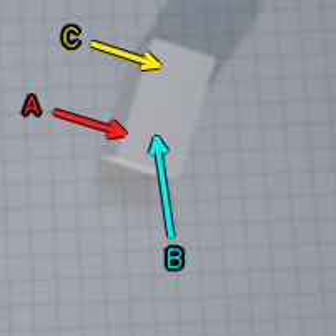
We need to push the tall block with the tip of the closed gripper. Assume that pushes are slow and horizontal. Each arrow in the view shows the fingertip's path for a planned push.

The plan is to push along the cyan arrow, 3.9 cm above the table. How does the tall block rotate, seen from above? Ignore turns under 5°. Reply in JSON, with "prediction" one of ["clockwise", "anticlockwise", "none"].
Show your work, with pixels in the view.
The push goes from (170, 236) to (156, 138).
In the view, it goes mostly up.
The center of mass is at (150, 112).
The push's line passes through the center of mass.
Pushing up, through the center of mass, slides it with almost no turn.
Answer: {"prediction": "none"}
